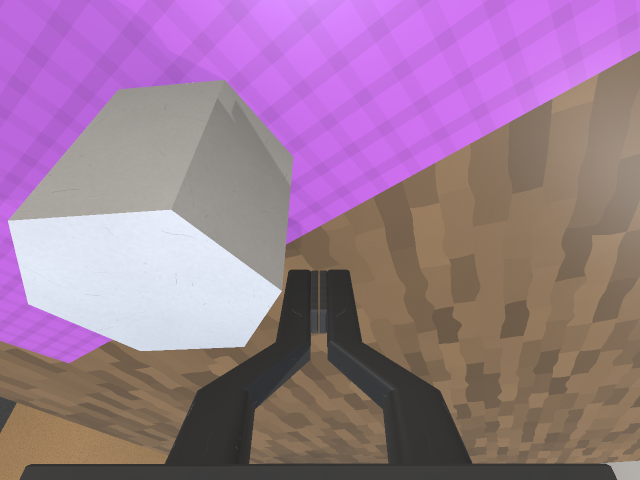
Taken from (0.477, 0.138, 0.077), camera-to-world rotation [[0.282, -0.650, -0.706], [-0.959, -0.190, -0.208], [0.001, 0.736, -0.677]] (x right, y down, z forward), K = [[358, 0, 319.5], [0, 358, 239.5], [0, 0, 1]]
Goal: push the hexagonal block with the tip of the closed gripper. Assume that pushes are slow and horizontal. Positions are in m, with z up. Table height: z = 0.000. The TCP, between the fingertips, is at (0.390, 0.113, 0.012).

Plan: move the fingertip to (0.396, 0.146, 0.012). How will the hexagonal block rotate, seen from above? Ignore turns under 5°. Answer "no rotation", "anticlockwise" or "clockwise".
clockwise

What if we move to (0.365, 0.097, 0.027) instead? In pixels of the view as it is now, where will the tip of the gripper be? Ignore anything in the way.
(343, 369)

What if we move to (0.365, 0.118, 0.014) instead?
(284, 324)
